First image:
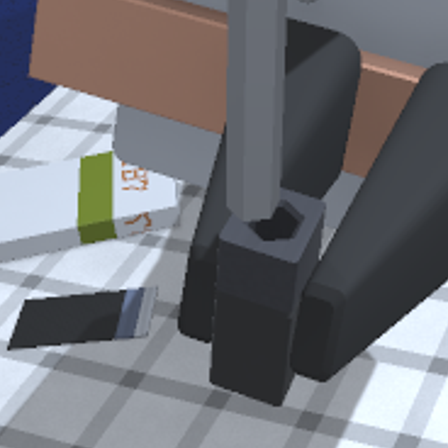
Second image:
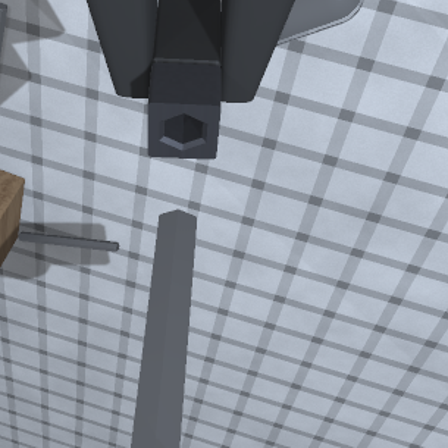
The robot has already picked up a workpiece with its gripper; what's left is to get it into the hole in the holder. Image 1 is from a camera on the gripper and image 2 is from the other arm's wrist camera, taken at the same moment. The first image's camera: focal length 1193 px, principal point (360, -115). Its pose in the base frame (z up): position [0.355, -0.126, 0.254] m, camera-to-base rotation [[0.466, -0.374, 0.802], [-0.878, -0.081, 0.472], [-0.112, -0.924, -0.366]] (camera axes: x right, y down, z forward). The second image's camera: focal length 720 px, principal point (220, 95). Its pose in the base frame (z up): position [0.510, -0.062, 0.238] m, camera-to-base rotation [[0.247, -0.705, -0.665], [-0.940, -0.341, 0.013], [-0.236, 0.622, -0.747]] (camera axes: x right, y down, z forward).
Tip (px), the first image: (253, 205)
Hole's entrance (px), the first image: (274, 219)
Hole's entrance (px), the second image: (183, 132)
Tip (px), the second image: (178, 220)
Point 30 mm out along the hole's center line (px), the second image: (173, 350)
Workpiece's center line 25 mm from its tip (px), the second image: (158, 419)
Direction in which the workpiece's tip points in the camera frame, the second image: [0.04, -0.70, 0.71]
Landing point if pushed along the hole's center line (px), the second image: (180, 169)
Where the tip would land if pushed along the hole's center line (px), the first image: (247, 265)

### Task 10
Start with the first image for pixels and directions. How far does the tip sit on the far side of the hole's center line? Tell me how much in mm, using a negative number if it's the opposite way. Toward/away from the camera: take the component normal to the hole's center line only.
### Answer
-7.0

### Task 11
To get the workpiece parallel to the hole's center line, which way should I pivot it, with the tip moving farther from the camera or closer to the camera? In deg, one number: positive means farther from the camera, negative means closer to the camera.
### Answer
-0.8

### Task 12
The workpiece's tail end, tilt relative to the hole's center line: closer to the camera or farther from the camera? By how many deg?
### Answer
Closer, 0.8°

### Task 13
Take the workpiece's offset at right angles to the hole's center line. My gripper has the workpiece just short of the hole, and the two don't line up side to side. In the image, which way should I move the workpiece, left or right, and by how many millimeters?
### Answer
Right, 2.4 mm

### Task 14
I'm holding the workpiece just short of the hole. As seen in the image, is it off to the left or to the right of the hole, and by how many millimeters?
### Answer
To the left, 2.4 mm

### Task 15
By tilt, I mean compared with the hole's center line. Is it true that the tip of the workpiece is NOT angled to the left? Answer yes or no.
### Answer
yes

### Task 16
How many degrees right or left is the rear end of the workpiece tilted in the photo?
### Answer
2.8° left.
